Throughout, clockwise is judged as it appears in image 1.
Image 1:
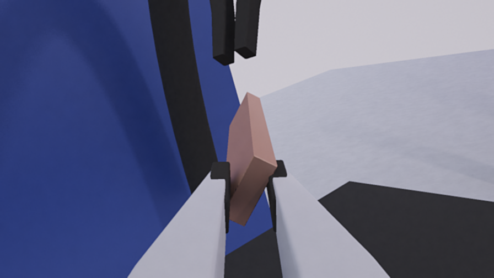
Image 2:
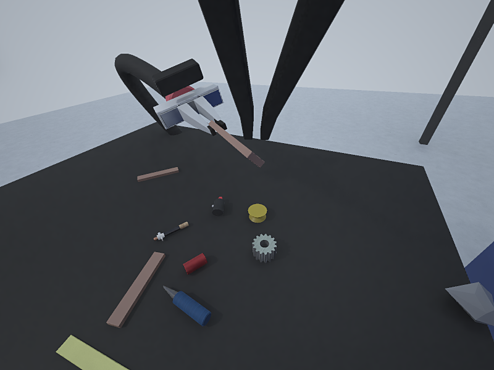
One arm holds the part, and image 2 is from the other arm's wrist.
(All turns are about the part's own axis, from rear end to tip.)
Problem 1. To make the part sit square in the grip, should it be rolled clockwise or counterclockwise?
Counterclockwise

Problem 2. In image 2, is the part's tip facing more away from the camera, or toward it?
Toward
